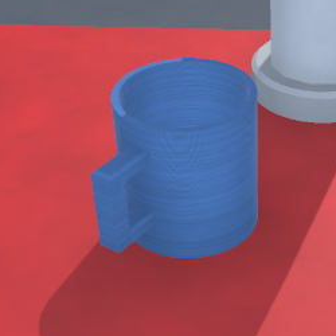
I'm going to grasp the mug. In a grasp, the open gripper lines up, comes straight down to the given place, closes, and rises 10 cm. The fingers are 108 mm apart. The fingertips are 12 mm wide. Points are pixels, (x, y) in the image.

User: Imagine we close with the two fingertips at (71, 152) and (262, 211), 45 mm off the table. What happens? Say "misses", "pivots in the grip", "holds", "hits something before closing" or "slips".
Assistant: holds
